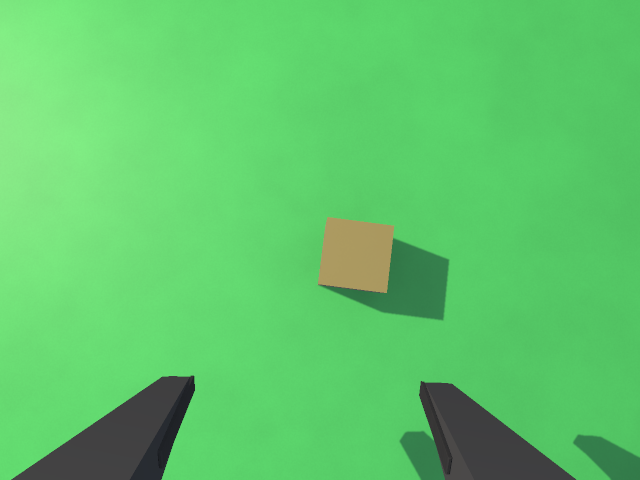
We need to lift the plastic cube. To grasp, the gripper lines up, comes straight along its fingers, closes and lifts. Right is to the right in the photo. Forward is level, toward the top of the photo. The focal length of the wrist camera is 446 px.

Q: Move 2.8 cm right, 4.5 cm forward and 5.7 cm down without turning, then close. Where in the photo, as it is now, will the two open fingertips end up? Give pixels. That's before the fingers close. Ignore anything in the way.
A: (296, 248) and (448, 253)

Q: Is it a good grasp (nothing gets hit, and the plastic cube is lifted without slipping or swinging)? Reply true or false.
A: true

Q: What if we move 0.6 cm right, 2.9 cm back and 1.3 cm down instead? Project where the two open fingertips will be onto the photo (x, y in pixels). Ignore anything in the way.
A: (222, 466) and (431, 471)

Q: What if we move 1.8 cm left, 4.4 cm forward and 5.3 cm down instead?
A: (188, 251) and (345, 256)

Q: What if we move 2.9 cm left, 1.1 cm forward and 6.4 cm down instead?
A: (167, 327) and (319, 331)

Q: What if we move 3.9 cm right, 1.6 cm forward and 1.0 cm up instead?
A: (328, 329) and (564, 336)

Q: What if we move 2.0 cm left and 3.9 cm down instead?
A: (169, 361) and (344, 366)

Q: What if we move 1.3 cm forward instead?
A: (196, 338) and (418, 344)

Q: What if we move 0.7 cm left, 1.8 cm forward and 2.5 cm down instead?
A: (194, 315) and (381, 320)
